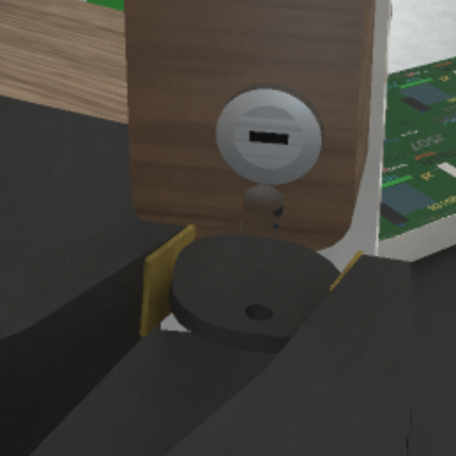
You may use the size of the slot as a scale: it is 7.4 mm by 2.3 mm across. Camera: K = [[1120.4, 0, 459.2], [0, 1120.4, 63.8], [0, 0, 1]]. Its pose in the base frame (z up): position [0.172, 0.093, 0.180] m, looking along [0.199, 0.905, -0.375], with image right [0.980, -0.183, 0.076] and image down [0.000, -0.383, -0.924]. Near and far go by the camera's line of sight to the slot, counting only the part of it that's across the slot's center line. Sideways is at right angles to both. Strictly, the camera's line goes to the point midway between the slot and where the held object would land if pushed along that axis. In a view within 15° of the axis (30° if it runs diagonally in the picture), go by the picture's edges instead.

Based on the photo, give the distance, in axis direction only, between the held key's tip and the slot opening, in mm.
16.7
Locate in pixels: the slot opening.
(268, 137)
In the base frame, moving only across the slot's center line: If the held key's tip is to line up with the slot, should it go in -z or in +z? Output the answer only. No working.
+z
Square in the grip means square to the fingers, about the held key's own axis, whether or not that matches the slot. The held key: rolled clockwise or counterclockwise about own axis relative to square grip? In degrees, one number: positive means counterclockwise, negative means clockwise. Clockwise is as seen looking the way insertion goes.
-10
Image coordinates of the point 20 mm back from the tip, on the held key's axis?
(261, 251)
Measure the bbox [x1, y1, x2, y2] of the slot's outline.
[248, 130, 288, 144]
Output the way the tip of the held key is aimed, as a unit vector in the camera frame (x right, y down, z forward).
[-0.13, -0.38, 0.91]
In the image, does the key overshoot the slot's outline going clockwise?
Yes.
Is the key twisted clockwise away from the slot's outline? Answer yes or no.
Yes
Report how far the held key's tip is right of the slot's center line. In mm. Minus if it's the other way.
2.9
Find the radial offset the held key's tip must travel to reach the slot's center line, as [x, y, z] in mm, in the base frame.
[-2.4, 0.5, 1.8]
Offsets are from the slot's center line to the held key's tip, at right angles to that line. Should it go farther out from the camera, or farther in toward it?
Farther in toward the camera, 0.9 mm.
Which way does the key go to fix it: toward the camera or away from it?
Toward the camera, 0.9 mm.
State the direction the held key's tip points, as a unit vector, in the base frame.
[0.05, 1.00, 0.00]
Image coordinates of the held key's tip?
(264, 190)
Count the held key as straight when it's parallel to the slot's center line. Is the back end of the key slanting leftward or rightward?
It slants rightward.
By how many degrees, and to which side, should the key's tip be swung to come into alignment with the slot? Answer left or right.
9 degrees, right
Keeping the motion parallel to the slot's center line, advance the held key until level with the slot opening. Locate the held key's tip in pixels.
(281, 147)
